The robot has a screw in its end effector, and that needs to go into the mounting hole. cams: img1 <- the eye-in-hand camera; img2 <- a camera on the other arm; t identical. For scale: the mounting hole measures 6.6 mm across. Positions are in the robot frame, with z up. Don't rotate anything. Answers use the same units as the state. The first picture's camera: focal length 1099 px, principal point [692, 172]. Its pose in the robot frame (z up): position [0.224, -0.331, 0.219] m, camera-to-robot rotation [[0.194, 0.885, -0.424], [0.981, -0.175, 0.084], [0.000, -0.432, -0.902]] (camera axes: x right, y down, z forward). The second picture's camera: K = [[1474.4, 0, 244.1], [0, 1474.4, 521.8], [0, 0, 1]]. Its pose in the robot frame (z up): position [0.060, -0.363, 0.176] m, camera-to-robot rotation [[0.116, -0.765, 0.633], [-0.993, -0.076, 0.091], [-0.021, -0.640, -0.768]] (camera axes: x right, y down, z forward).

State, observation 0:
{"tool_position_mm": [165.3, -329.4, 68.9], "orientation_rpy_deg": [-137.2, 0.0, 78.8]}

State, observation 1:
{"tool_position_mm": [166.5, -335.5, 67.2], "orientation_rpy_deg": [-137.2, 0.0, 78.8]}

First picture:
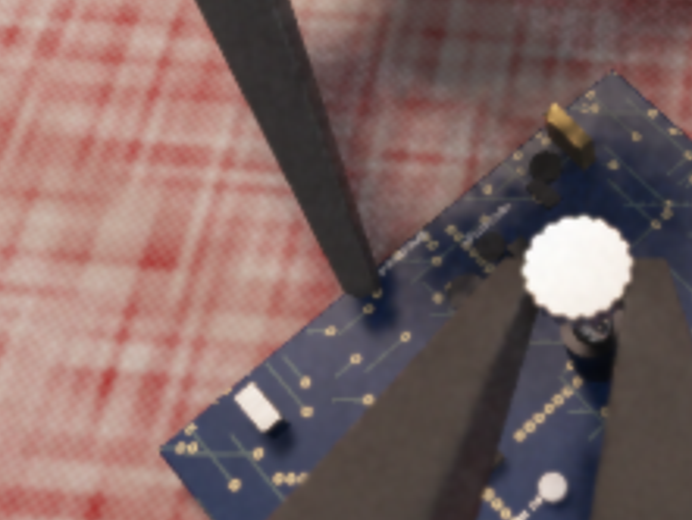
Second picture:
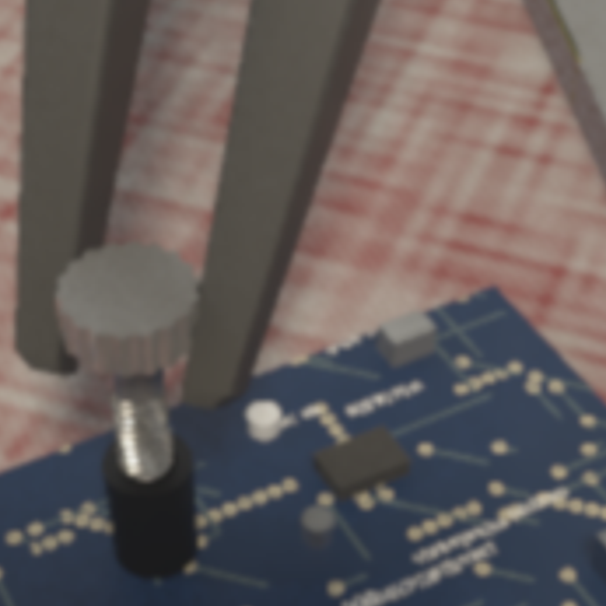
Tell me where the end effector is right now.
[166.5, -335.5, 67.2]

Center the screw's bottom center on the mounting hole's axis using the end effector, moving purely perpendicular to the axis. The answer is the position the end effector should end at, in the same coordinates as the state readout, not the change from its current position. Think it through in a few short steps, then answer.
Now at [166.5, -335.5, 67.2]
Move by [0.0, -0.2, 0.0]
x: 166.5 + 0.0 = 166.5
y: -335.5 - 0.2 = -335.7
z: 67.2 + 0.0 = 67.2
Answer: [166.5, -335.7, 67.2]
